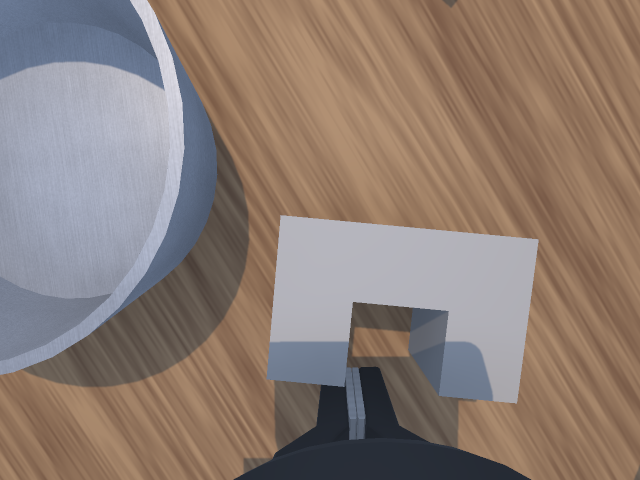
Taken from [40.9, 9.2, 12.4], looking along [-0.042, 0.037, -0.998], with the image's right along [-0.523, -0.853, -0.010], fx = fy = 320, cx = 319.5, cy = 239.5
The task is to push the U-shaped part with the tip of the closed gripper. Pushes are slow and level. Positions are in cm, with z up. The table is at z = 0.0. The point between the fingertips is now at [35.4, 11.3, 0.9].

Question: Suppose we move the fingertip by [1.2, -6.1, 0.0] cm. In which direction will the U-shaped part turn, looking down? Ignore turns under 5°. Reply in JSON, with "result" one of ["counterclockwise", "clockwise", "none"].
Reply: {"result": "counterclockwise"}

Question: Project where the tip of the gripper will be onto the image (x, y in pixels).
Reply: [477, 266]
